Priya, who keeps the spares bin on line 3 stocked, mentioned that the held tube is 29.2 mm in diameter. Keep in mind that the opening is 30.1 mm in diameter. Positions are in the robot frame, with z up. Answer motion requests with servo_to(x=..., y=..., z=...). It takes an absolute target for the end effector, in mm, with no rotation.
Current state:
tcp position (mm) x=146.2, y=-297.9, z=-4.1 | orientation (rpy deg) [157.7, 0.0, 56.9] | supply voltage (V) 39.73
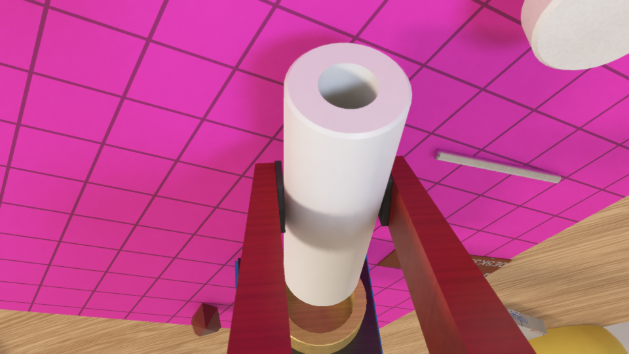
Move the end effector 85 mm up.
servo_to(x=146.2, y=-297.9, z=80.9)
